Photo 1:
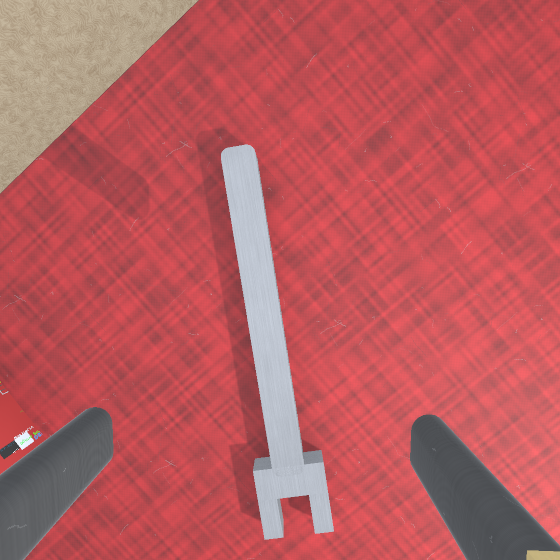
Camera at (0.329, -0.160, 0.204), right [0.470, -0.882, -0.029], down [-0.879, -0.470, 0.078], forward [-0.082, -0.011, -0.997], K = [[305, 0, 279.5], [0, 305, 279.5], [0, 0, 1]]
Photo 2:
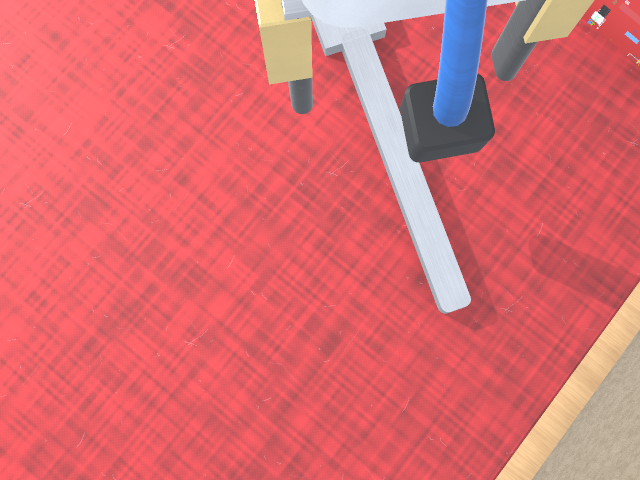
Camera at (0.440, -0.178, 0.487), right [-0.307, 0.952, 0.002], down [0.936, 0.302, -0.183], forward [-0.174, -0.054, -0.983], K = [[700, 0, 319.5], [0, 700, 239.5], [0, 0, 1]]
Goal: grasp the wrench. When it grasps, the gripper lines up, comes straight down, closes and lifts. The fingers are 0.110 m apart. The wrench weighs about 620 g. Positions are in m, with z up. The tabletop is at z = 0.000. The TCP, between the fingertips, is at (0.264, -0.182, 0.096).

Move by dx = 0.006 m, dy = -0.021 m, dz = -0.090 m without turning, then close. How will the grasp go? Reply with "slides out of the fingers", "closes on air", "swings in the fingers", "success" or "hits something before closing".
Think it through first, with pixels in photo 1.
Open fingertips: (223, 364) and (389, 367)
Their height above the table: 0.006 m
Way in: clear.
The fingers overlap it by 0.007 m from their tips.
Width at the pads: 0.022 m
Once gripped, the pads press on it about 5° from head-on.
Weight: about 620 g
Center of mass: (272, 364), 0.000 m horizontally from the middle of where it's gripped
The pads can hold that.
Answer: success

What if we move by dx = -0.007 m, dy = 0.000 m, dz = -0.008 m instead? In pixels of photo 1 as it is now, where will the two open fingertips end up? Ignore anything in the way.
(117, 440) and (392, 446)

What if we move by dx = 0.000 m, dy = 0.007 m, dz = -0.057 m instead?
(160, 371) and (358, 375)

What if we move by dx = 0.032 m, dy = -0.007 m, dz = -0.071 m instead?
(214, 327) and (400, 330)

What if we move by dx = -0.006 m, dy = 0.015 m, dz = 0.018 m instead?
(32, 463) and (381, 472)

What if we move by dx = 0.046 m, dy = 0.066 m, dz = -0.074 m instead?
(118, 249) and (301, 251)

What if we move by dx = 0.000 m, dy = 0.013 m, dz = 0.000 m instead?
(83, 421) and (380, 427)

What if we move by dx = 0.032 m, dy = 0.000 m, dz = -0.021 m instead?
(171, 347) and (428, 351)
